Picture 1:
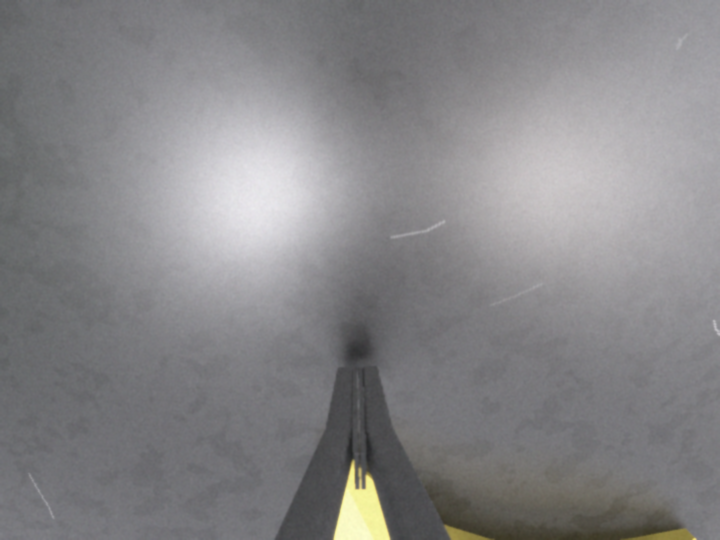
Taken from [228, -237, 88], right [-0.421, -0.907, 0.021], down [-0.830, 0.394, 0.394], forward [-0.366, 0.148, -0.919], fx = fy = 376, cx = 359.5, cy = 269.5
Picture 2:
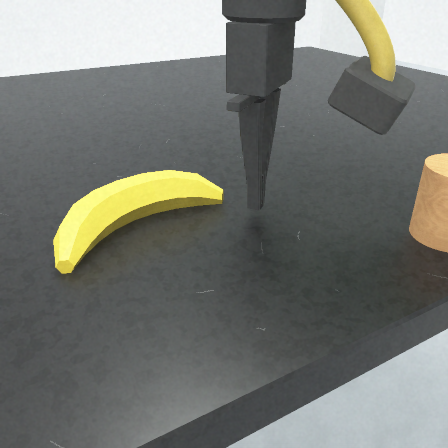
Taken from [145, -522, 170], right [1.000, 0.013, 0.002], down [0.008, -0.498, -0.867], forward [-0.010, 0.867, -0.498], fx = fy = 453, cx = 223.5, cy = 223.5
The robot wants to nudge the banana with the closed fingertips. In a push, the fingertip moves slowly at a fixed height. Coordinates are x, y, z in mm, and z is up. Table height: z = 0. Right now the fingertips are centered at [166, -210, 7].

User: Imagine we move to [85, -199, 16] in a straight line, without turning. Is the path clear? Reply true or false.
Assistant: false
